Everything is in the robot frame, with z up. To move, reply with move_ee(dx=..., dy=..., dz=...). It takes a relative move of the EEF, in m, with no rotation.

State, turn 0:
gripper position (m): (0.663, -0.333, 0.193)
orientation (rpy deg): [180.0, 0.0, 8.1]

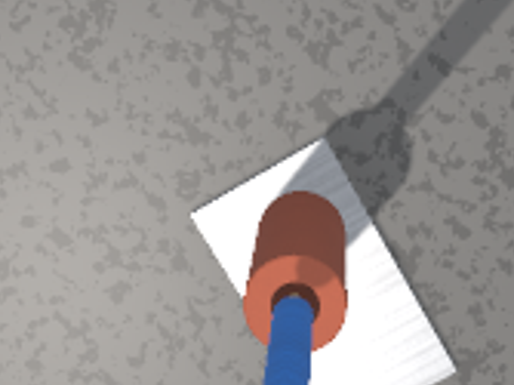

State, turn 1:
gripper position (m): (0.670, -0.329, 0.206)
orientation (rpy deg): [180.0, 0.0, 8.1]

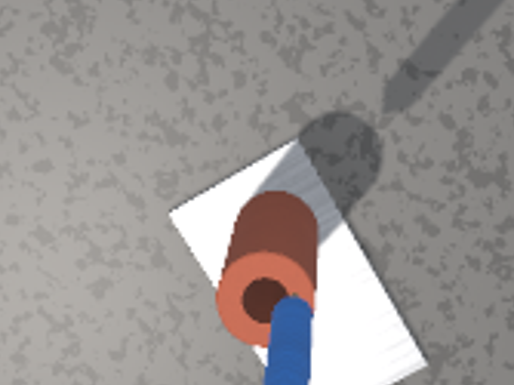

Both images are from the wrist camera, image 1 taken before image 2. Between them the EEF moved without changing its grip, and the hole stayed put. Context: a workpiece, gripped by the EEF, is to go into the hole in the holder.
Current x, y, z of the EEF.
(0.670, -0.329, 0.206)
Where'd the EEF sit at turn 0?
(0.663, -0.333, 0.193)
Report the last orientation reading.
[180.0, 0.0, 8.1]
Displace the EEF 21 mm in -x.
move_ee(dx=-0.021, dy=0.000, dz=0.000)
